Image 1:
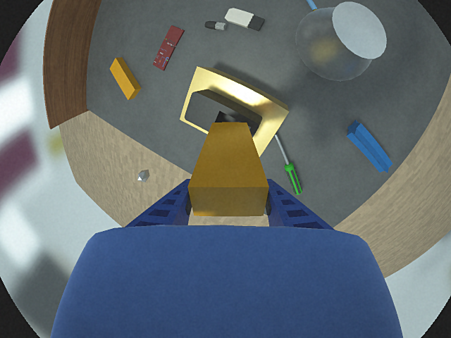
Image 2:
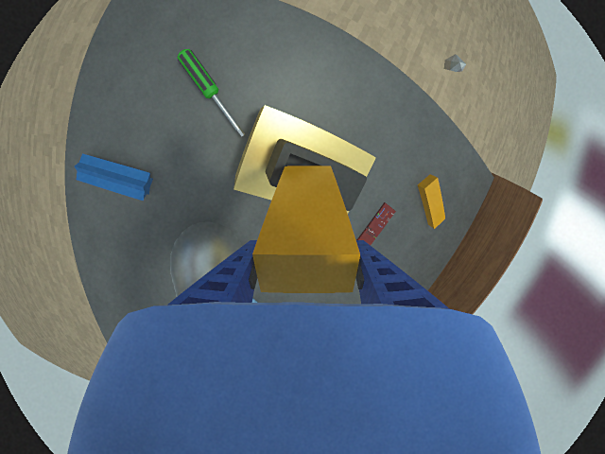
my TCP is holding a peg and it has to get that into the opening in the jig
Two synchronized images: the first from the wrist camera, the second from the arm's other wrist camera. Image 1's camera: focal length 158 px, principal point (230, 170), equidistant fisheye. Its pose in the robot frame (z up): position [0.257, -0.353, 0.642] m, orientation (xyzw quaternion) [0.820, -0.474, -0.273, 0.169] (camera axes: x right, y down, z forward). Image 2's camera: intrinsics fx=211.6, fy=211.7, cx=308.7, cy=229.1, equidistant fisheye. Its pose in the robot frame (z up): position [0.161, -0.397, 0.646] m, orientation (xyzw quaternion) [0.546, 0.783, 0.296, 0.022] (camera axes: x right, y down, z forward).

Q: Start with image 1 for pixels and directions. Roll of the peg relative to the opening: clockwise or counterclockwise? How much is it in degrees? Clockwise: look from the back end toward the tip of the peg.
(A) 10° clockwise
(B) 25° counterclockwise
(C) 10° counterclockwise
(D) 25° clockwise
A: B
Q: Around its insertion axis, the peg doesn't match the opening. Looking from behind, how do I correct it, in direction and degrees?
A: Clockwise by 25°
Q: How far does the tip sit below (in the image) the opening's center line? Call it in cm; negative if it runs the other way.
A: 0.03
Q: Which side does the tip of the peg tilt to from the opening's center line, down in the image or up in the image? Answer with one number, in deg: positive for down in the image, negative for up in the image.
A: 2
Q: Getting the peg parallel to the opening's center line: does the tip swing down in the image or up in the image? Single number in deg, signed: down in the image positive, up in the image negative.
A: -2
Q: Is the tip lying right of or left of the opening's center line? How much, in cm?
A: 0.20 cm right
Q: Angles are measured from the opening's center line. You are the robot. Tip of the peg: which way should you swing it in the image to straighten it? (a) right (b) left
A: a
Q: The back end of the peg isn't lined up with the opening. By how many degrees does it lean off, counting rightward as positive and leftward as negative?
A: +17°
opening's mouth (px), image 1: (230, 127)
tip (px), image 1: (229, 130)
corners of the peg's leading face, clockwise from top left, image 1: (212, 122), (246, 122), (246, 139), (213, 139)
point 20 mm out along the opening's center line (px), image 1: (225, 132)
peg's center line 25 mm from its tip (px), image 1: (229, 139)
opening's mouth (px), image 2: (306, 173)
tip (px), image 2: (307, 177)
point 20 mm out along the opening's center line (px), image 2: (313, 180)
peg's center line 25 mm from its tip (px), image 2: (307, 188)
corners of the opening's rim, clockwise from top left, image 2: (290, 153), (331, 169), (320, 192), (279, 178)
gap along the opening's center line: 1.20 cm
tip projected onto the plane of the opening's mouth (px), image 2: (303, 173)
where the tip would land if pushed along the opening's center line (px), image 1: (232, 127)
